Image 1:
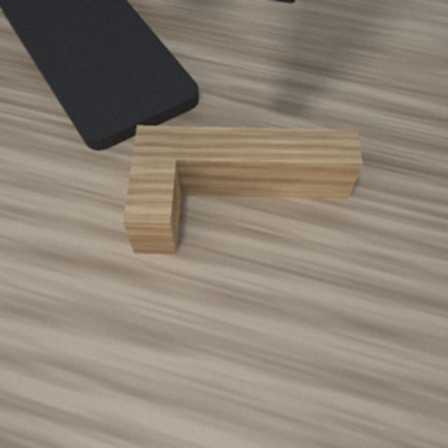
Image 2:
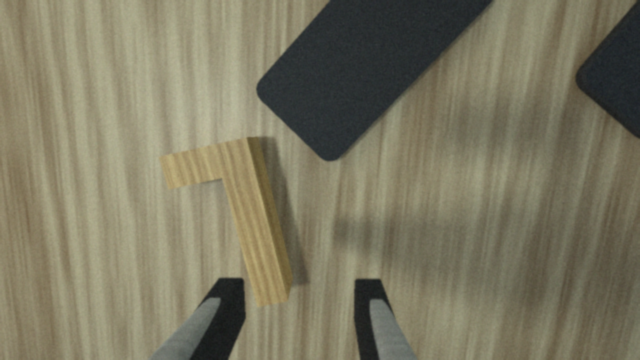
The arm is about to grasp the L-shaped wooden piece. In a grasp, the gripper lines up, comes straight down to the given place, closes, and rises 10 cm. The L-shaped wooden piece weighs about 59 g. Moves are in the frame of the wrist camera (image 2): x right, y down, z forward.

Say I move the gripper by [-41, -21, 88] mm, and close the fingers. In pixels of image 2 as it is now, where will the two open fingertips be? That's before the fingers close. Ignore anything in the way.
[218, 216] and [279, 216]

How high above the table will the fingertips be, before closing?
18 mm

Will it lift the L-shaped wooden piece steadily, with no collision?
Yes.

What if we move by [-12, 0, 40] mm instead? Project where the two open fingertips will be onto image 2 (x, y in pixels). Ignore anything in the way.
[243, 267] and [322, 267]

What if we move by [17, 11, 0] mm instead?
[289, 327] and [398, 328]

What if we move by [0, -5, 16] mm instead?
[254, 272] and [349, 273]

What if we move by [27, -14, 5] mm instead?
[315, 260] and [419, 260]

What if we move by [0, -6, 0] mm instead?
[245, 283] and [353, 283]

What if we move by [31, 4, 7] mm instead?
[325, 300] and [428, 301]

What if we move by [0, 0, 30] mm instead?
[261, 273] and [346, 274]

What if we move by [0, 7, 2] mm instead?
[247, 313] and [354, 314]
